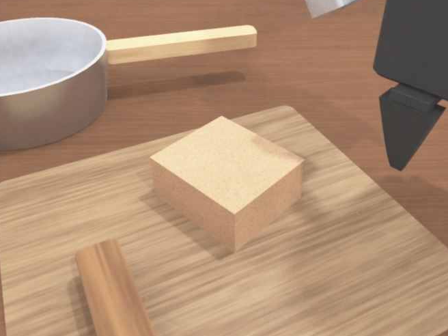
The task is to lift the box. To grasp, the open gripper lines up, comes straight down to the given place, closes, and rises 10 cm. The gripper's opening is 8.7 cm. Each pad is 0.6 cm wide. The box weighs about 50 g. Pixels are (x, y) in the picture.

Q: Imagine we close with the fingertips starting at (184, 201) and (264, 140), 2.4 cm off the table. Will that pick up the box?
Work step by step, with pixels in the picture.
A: Way in: clear.
The fingers overlap it by 1.1 cm from their tips.
Width at the pads: 7.1 cm
Once gripped, the pads press on it head-on.
Weight: about 50 g
Center of mass: (227, 177), 0.2 cm horizontally from the middle of where it's gripped
The pads can hold that.
Answer: Yes
